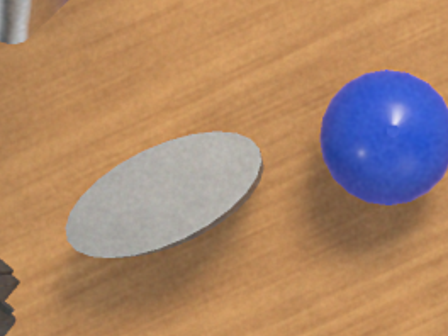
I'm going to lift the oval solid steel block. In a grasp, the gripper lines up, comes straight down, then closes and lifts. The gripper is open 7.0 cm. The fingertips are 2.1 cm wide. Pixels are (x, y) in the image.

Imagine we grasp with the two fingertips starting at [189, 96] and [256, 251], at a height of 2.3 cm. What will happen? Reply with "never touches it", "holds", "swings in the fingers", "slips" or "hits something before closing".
holds
